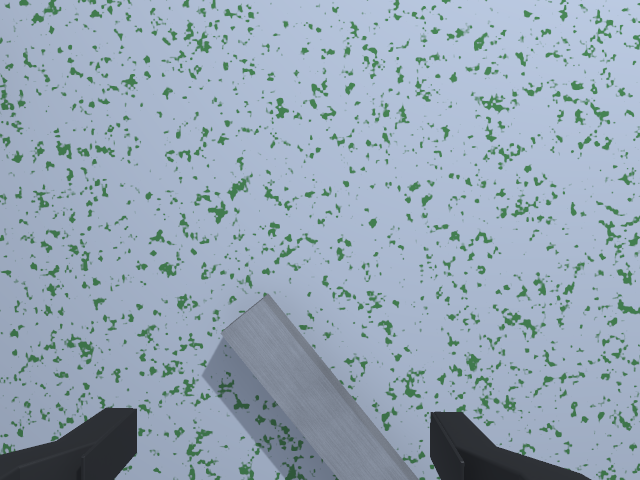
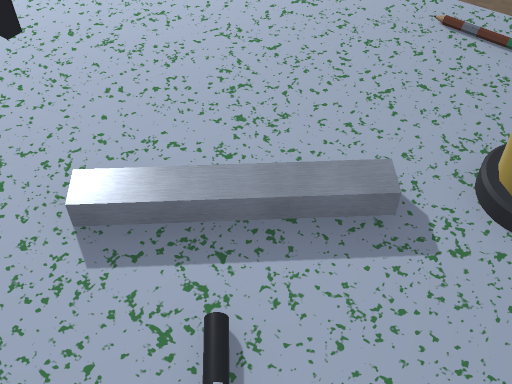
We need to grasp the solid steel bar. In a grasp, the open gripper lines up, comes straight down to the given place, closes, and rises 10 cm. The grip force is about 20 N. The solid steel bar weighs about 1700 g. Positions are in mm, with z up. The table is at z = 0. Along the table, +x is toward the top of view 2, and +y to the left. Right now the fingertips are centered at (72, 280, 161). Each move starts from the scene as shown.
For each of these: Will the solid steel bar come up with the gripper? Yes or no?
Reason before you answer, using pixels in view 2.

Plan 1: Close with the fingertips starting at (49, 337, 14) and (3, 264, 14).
Open fingertips: (36, 190) and (124, 239)
Their height above the table: 14 mm
Way in: clear.
The fingers overlap it by 11 mm from their tips.
They meet a corner or a slope.
That's too steep for friction to hold.
Answer: No

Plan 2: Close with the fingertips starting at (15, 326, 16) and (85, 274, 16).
Open fingertips: (39, 224) and (126, 155)
Their height above the table: 16 mm
Way in: clear.
The fingers overlap it by 9 mm from their tips.
They meet a corner or a slope.
That's too steep for friction to hold.
Answer: No
